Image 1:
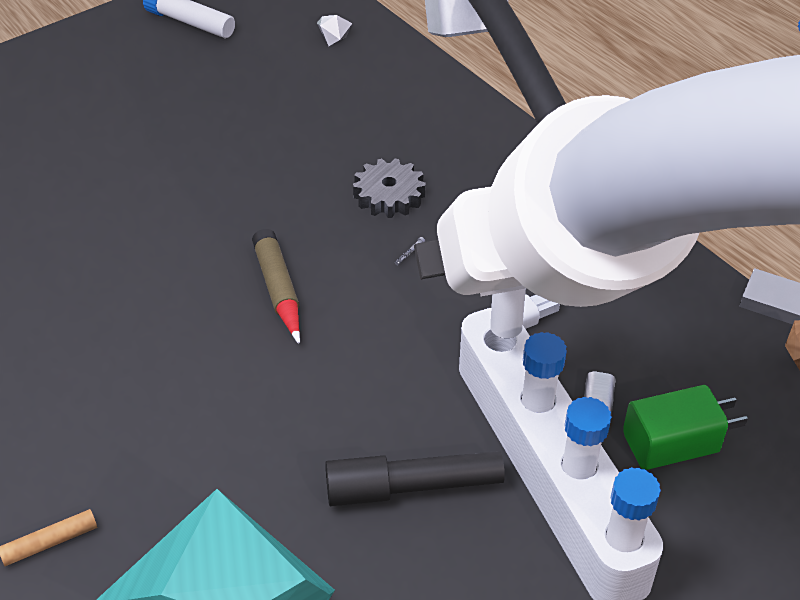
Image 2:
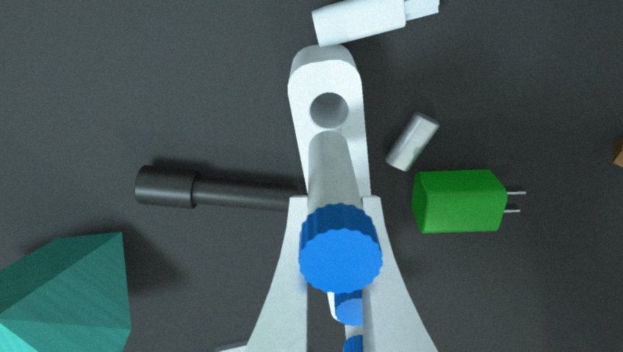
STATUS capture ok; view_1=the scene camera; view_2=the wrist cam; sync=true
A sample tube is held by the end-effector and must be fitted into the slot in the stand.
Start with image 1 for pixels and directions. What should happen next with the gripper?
Swing the sample tube's rear end 4 degrees to the near side, pivoting on its tip. Shift the sample tube 2.4 mm left and 8.6 mm to the far side. Then slide it straight in.
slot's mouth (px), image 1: (500,338)
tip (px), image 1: (506,328)
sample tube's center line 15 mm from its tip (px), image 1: (507,306)
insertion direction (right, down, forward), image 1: [-0.01, 0.69, 0.73]
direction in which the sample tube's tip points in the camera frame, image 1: [0.00, 0.73, 0.68]
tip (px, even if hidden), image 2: (328,148)
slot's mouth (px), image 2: (329,111)
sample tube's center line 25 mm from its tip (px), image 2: (331,176)
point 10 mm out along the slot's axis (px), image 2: (330,120)
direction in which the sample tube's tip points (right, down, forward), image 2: [-0.01, -0.46, 0.89]
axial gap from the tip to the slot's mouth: 17.9 mm
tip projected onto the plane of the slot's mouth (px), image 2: (326,130)
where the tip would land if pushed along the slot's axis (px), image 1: (503,351)
